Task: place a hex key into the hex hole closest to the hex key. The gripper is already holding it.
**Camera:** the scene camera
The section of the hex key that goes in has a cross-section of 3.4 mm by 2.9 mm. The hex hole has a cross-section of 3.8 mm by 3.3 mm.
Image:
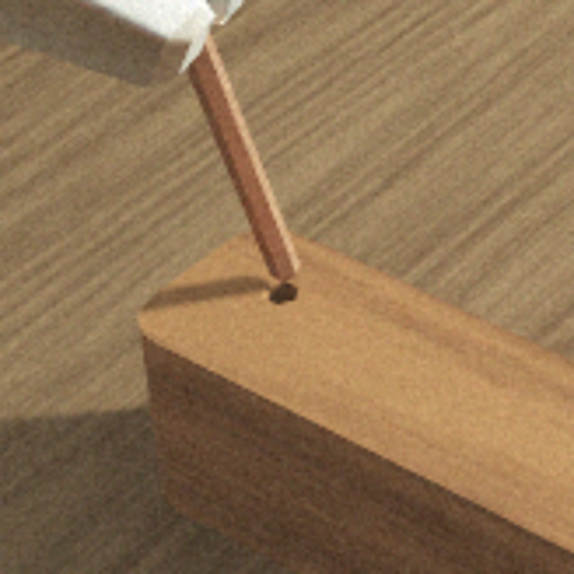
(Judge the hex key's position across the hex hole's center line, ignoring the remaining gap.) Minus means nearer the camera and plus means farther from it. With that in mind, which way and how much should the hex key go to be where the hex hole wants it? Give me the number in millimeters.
-2.1 mm

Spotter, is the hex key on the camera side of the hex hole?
No

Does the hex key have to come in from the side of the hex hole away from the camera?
Yes

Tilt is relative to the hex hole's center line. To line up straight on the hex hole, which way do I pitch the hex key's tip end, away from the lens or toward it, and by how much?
Toward the lens, 17°

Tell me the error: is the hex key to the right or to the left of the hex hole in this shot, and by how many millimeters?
To the right, 0.7 millimeters

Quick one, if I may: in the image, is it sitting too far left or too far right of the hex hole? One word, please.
right

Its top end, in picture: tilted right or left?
left

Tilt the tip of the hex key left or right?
Left

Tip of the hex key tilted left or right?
Right
